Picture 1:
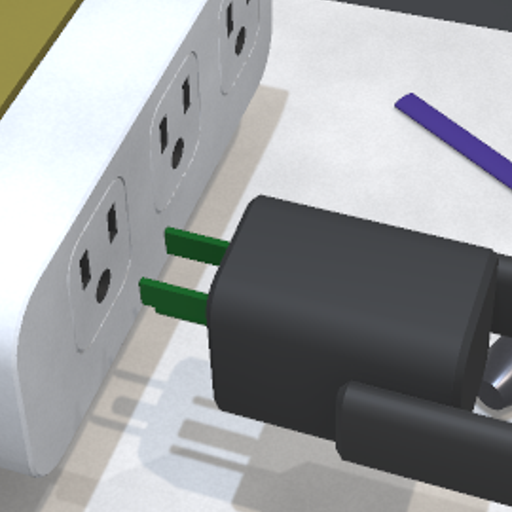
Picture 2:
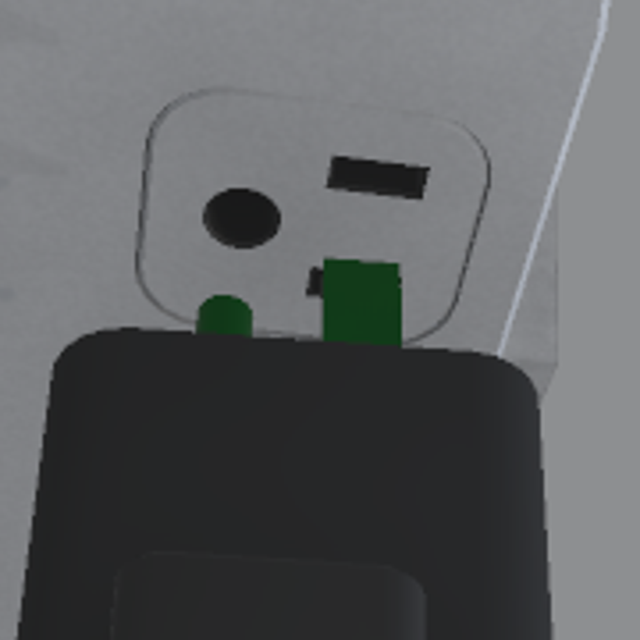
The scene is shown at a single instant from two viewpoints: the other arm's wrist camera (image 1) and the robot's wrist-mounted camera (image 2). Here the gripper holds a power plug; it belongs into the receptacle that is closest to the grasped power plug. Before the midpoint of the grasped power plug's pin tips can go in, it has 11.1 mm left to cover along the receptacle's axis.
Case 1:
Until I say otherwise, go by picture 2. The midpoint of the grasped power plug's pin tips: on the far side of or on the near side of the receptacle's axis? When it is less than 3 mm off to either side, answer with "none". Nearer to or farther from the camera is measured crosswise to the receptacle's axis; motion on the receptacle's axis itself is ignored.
none
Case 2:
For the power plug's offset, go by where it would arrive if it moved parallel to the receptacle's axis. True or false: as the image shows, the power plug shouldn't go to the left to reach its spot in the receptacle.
True
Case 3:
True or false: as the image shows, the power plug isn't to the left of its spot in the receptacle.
False
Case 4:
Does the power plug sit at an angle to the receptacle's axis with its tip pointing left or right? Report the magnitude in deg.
0.0°
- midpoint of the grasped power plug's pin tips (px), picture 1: (155, 281)
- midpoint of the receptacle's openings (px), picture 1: (101, 265)
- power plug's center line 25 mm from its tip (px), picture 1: (280, 313)
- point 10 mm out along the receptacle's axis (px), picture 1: (149, 277)
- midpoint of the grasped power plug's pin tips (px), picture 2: (294, 316)
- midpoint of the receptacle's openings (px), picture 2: (307, 227)
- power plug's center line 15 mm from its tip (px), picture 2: (289, 449)
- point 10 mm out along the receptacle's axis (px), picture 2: (305, 307)
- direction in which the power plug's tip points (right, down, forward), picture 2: [0.03, -0.84, 0.55]
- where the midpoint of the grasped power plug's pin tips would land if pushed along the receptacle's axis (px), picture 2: (297, 226)
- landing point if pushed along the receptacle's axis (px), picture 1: (101, 268)
